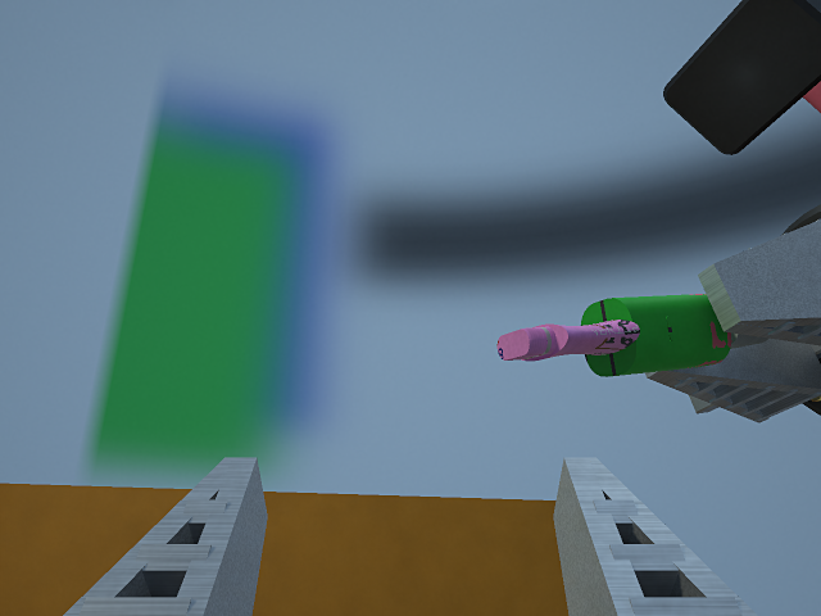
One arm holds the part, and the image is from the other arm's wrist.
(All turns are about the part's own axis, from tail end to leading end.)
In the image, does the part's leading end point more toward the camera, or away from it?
toward
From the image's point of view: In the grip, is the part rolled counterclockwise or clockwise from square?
clockwise
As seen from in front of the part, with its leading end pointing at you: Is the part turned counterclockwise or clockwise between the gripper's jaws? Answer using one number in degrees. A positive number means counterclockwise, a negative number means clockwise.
-16
